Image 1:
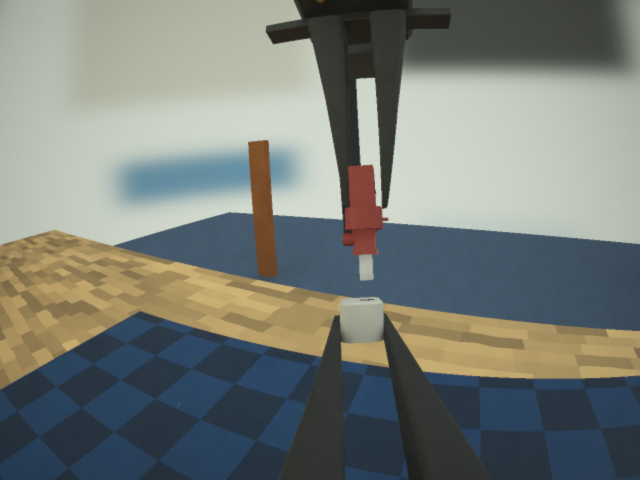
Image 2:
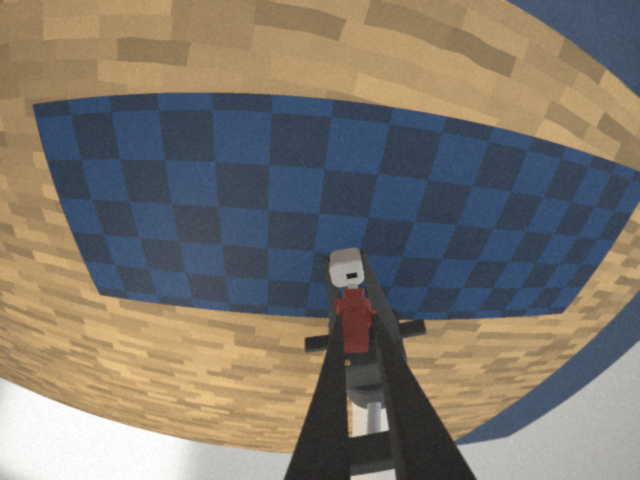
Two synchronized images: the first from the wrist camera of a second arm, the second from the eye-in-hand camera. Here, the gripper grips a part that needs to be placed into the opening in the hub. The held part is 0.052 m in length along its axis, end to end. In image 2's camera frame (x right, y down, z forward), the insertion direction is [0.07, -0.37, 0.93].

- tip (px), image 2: [352, 285]
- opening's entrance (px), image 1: [367, 299]
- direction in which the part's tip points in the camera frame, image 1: [0.04, 1.00, -0.07]
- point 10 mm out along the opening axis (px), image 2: [352, 284]
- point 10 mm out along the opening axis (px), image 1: [366, 278]
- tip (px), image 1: [366, 280]
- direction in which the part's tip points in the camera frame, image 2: [0.07, -0.37, 0.93]
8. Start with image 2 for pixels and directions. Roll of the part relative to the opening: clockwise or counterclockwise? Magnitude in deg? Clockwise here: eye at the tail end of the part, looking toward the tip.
Unclear from this view: somewhere between 23° clockwise and 5° counterclockwise. I'd look again from closer, or from another side.
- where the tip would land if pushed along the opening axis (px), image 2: [352, 278]
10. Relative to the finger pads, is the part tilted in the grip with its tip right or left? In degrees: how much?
right, 2°
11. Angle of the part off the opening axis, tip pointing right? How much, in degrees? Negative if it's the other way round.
0
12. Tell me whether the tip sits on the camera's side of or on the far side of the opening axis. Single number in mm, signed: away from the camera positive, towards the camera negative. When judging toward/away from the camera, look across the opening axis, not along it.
1.5
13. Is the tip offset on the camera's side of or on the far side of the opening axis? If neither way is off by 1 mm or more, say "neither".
far side
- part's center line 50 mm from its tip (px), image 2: [355, 342]
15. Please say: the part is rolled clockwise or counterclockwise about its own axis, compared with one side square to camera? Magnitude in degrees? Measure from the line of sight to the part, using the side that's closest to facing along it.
Can't tell exactly from this view: probably between 17° clockwise and 11° counterclockwise. A closer look or another angle would help.
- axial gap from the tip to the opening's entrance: 9.3 mm
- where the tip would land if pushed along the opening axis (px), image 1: [367, 300]
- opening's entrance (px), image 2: [351, 275]
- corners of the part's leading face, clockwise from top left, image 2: [347, 283], [357, 283], [357, 288], [347, 288]
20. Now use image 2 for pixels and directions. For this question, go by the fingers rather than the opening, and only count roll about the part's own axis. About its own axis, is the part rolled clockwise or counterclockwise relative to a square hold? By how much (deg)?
Hard to tell from this view: somewhere between 7° clockwise and 21° counterclockwise. I'd look again from closer, or from another side.
